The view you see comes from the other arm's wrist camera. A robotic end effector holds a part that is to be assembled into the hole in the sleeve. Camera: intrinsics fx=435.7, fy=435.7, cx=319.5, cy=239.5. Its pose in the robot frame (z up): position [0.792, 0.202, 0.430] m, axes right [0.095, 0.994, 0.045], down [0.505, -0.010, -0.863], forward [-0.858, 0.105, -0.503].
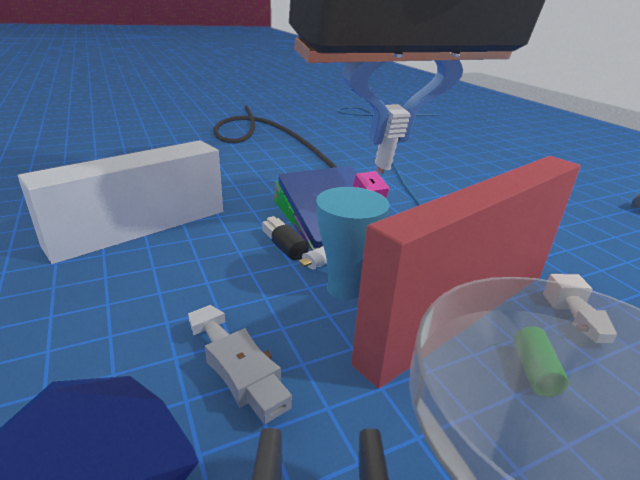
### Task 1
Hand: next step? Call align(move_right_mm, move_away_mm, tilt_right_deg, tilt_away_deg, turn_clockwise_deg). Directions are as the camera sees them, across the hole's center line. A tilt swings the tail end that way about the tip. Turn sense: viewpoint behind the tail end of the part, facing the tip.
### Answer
align(-3.7, 3.6, 2, -4, 0)

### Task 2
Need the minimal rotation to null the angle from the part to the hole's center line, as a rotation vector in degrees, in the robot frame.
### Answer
[-1, 4, 0]

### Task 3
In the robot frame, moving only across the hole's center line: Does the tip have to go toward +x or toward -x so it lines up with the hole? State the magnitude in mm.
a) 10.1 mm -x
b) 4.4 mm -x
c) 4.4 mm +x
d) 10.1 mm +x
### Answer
b

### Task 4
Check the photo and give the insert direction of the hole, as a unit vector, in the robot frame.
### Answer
[-0.23, -0.08, -0.97]

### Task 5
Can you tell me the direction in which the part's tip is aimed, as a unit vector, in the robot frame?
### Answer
[-0.16, -0.06, -0.99]

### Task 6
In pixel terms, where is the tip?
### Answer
[381, 172]

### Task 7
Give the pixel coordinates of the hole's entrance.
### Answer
[372, 181]

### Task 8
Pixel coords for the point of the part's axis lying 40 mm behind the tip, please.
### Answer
[395, 110]

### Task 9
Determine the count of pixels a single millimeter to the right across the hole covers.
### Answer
1.6

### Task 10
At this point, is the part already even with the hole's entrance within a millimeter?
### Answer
no

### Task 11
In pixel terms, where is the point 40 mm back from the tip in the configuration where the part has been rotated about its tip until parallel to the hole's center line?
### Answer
[397, 112]

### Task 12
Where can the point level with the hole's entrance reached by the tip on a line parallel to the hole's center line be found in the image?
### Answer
[377, 185]

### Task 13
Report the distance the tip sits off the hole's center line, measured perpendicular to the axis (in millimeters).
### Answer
5.1 mm
